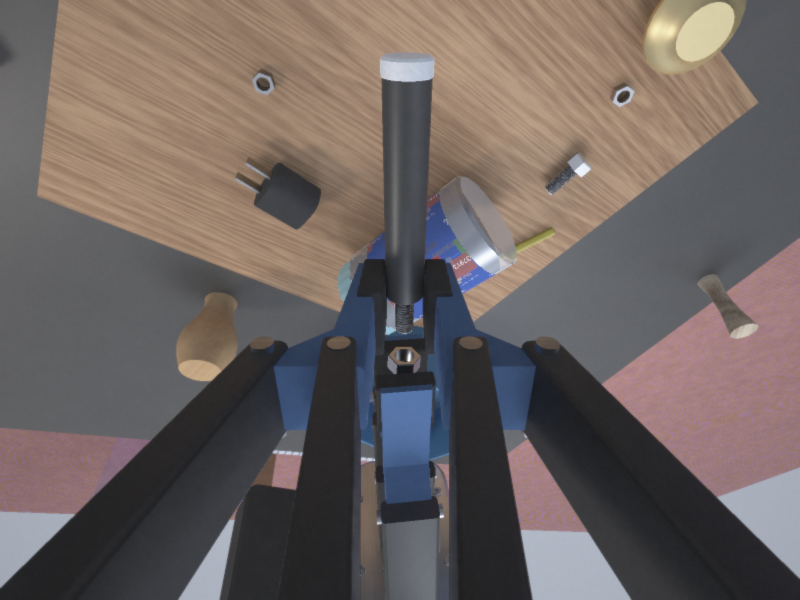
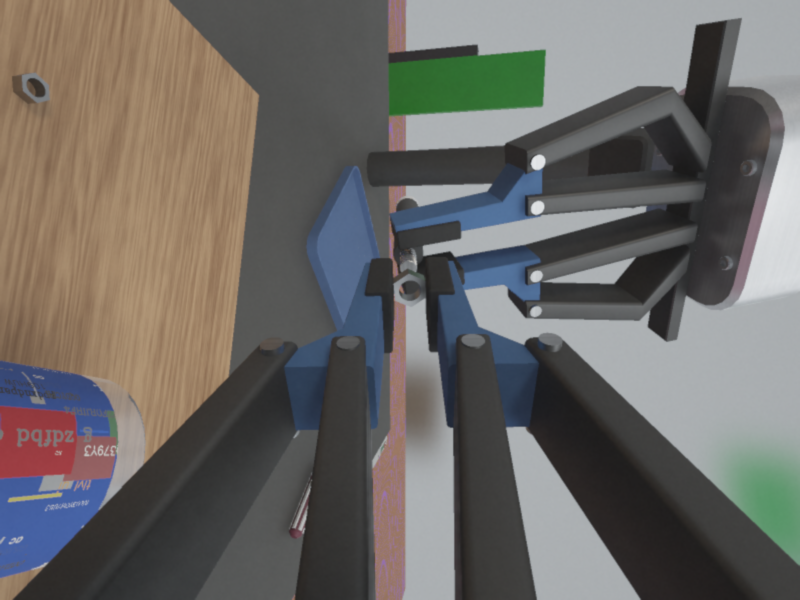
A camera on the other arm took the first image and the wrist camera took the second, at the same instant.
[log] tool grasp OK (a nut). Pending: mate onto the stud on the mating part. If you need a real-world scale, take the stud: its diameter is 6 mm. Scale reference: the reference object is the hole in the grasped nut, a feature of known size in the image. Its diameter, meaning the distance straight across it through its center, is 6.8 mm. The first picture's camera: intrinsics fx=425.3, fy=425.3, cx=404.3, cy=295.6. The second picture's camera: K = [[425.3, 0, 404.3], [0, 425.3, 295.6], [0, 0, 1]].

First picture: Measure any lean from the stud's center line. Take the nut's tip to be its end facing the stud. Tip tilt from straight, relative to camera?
5° away from the camera.
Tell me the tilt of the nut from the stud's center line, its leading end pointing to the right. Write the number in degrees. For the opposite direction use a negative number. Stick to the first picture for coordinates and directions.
3
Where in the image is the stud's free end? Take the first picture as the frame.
(404,327)
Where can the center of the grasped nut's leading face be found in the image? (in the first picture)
(404,355)
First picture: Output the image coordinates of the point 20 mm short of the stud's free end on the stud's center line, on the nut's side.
(403,371)
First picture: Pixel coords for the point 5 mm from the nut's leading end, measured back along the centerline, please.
(403,366)
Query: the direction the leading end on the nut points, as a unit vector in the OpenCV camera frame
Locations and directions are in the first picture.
[0.07, -0.86, -0.51]
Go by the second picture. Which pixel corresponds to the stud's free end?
(408,268)
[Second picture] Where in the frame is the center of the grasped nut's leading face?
(408,284)
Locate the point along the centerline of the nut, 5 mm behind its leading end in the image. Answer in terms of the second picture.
(410,290)
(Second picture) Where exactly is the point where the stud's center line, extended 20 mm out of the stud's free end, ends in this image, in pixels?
(408,295)
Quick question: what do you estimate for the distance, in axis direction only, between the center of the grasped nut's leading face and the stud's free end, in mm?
12.0 mm
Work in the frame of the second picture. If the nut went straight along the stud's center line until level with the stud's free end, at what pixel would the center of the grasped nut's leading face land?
(408,269)
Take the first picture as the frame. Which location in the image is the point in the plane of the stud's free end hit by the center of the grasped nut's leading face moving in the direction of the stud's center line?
(404,327)
